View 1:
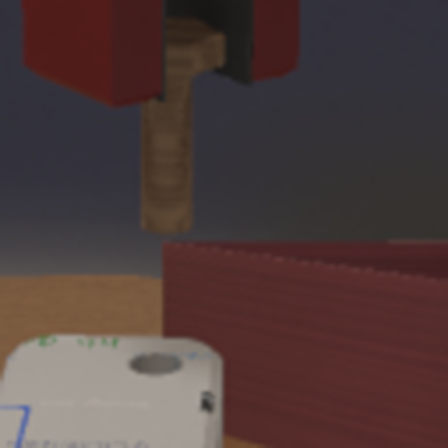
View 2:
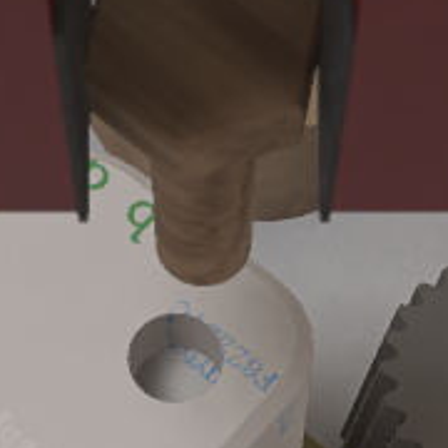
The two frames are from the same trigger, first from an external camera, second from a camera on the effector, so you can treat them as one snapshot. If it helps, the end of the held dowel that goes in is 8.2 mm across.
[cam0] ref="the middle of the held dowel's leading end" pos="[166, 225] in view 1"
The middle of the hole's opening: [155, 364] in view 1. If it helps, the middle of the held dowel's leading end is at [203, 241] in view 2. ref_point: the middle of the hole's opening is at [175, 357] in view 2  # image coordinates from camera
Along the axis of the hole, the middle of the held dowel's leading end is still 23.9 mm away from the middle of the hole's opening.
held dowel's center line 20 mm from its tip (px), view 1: [166, 107]
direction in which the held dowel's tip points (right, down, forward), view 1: [-0.08, 0.90, 0.44]
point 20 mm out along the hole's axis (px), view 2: [170, 267]
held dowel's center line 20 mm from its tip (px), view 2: [203, 122]
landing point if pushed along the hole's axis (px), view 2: [205, 352]
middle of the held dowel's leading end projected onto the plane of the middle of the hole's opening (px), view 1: [167, 359]
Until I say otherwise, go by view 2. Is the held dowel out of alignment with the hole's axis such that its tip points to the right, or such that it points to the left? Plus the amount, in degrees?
0 deg
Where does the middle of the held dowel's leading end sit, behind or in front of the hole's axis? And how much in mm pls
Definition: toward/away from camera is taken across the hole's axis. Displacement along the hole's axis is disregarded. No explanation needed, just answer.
0 mm
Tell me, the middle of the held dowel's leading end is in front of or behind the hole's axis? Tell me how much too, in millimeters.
0 mm
